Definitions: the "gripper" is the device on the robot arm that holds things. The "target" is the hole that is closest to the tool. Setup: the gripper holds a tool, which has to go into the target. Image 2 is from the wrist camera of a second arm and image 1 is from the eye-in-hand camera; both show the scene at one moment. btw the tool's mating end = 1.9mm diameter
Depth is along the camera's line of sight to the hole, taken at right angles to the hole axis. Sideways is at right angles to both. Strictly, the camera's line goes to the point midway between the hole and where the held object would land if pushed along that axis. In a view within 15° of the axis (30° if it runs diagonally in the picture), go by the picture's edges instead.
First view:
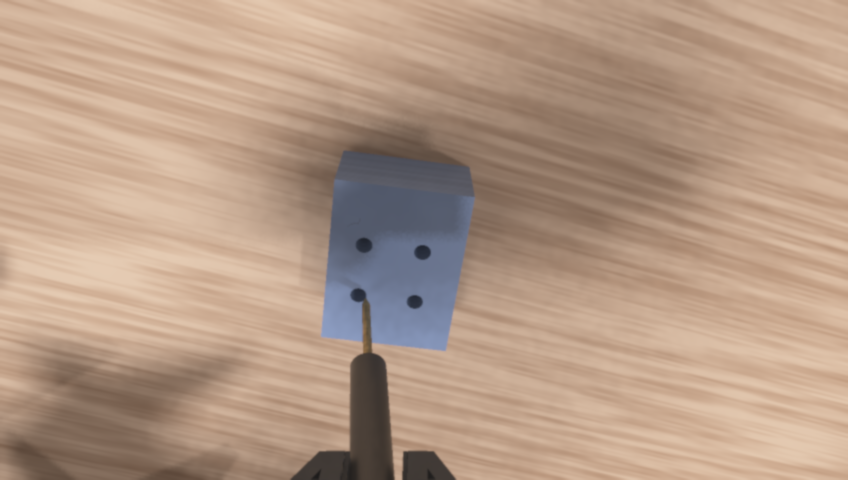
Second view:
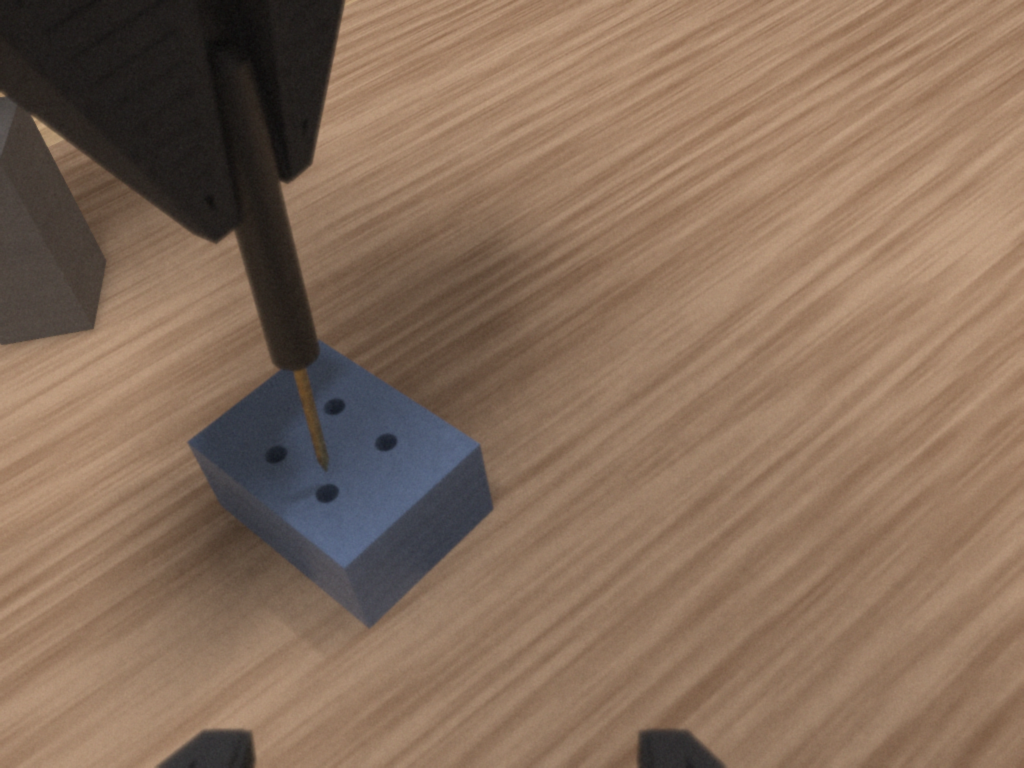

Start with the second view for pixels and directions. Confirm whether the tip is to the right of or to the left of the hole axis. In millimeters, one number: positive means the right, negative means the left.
1.1

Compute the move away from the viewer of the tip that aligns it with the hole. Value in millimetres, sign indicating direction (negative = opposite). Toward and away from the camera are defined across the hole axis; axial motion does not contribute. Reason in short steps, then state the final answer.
The second view: tip at x=326, y=471, hole at x=327, y=493
The first view: tip at x=365, y=298, hole at x=358, y=295
Let g be the gap along the axis, d the offset away from the second view's camera, and s the offset to the right in the second view
s ≈ 1.1 mm
In the second view it looks 3.3 mm out along the axis: 0.64 g + 0.77 d = 3.3
In the first view it looks 0.4 mm out along the axis: 0.53 g - 0.78 d + 0.32 s = 0.4
Solving: g = 2.9 mm, d = 1.9 mm
Answer: -1.9

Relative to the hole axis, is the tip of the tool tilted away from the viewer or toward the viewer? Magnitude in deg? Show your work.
If it were straight, the tool would be seen about 41° from end-on
It's seen about 44° from end-on
Its tail end leans 44 - 41 = 3° away from the viewer, so its tip points toward the viewer
Answer: Toward, 3°

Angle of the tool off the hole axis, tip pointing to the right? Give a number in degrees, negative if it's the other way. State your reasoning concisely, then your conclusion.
Tip at x=326, y=471
50 mm back along its center line: x=256, y=206
If it were straight, that would be at x=230, y=226
The difference has a component of 32.1 px to the right
At about 8.09 px/mm, that's 32.1 / 8.09 = 4.0 mm
Its tail end leans asin(4.0 / 50) = 5° that way, so its tip points to the left
Answer: -5
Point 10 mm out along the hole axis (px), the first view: x=354, y=319
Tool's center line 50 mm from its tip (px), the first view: x=371, y=464
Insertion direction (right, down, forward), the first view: [0.00, -0.45, 0.89]
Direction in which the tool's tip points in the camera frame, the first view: [-0.09, -0.45, 0.89]
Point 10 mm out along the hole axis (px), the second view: x=311, y=454
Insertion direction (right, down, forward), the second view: [0.11, 0.67, 0.74]
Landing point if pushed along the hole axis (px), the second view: x=330, y=482
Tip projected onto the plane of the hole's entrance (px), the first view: x=366, y=291
